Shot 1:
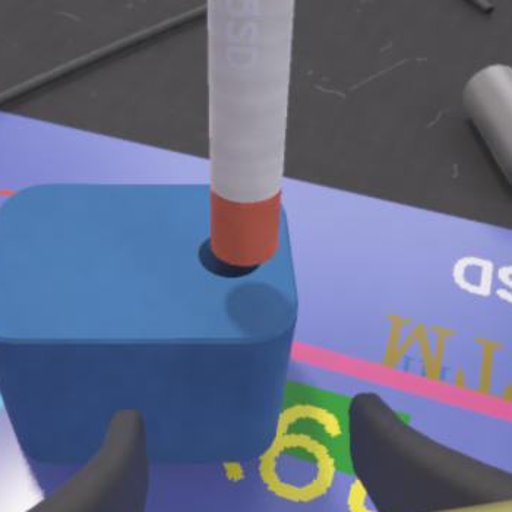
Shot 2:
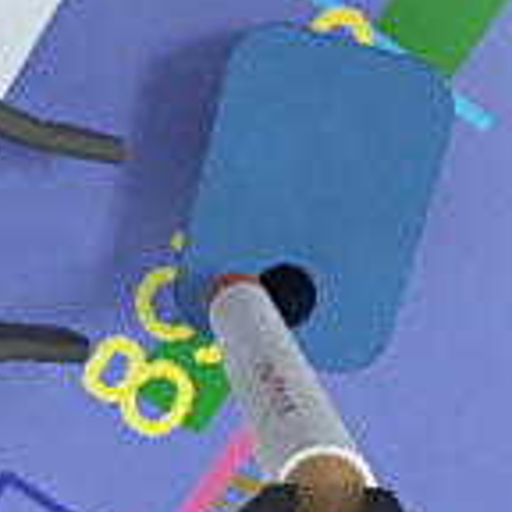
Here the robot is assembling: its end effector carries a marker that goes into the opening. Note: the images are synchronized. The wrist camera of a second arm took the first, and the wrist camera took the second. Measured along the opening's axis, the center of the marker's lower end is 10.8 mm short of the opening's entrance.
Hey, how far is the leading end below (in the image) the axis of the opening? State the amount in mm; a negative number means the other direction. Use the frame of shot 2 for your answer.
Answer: -0.8
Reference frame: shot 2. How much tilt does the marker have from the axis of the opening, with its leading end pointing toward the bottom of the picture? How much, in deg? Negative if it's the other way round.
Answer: -0.1
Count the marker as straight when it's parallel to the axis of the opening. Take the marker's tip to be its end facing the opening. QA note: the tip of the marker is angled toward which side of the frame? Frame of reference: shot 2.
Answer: Left
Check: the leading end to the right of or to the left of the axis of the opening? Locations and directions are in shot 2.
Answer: Left
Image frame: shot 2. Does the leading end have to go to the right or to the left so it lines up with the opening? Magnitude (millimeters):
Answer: 9.7 mm right
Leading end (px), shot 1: (244, 249)
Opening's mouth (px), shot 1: (230, 254)
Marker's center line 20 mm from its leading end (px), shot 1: (246, 154)
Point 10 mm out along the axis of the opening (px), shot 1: (232, 218)
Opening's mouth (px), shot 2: (284, 296)
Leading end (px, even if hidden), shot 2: (235, 302)
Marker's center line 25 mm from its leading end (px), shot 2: (246, 327)
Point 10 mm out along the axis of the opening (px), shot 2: (284, 305)
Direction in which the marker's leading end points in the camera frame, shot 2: [-0.10, -0.38, 0.92]
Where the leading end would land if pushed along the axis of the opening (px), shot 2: (237, 292)
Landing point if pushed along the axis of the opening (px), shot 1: (241, 288)
